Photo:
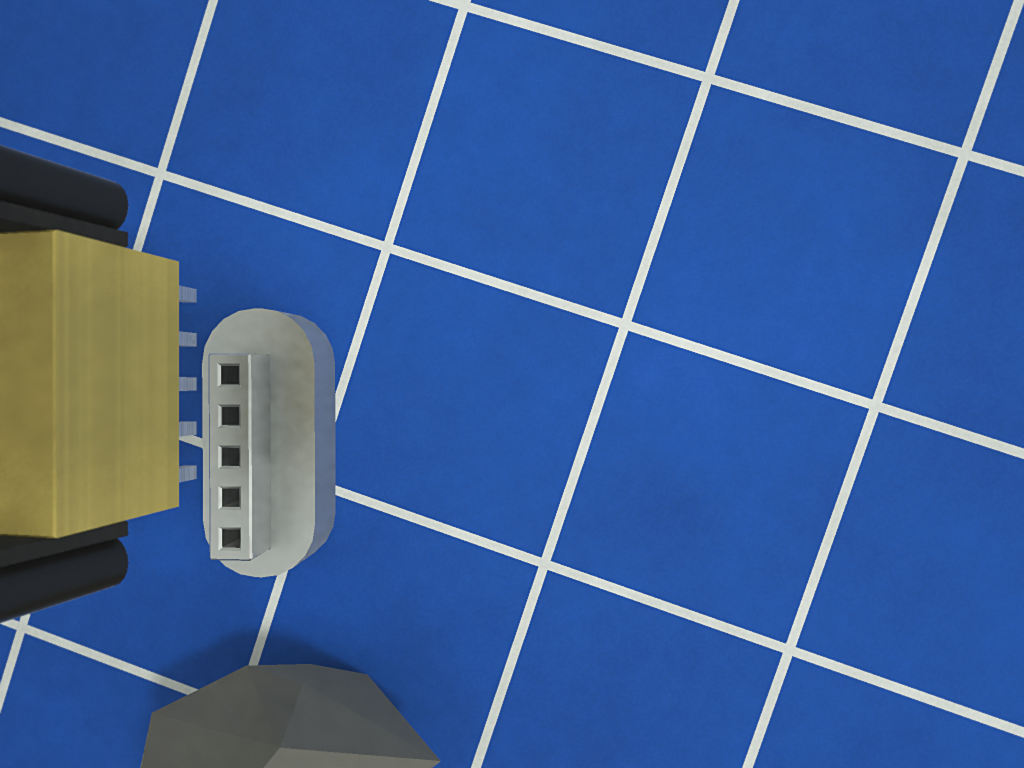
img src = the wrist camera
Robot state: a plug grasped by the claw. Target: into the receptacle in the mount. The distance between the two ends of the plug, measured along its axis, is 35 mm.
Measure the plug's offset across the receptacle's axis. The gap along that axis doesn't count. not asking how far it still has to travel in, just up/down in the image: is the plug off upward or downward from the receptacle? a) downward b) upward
b
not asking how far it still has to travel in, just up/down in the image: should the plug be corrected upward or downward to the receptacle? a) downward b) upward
a
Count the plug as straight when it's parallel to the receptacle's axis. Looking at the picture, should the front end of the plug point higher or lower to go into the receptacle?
higher
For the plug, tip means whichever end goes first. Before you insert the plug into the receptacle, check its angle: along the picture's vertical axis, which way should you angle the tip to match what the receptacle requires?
Up
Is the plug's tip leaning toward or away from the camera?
It's leaning toward the camera.
